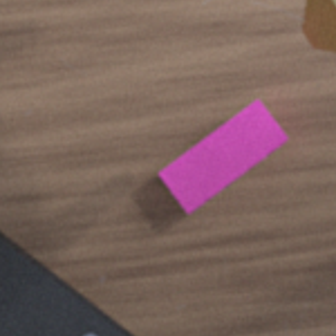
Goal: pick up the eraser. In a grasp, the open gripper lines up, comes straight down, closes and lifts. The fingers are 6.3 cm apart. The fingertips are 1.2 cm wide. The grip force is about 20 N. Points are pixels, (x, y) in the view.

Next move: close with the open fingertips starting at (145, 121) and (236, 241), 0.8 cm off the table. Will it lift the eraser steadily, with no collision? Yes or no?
Yes
